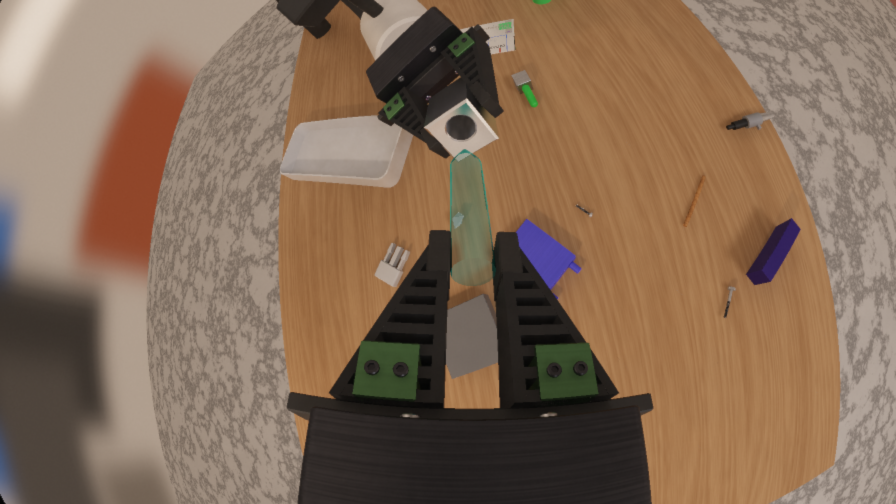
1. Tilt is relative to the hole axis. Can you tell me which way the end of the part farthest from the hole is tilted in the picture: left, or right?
Right
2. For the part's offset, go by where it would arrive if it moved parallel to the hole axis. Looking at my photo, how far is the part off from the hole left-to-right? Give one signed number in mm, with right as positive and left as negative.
+2.1 mm
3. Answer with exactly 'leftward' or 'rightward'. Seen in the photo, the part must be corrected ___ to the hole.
leftward
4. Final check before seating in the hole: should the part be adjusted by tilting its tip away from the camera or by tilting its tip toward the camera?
It should be adjusted by tilting its tip 3° toward the camera.
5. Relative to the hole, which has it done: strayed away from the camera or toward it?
away
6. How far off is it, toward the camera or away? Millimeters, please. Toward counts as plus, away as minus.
-3.3 mm
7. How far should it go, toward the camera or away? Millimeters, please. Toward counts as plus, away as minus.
+3.3 mm
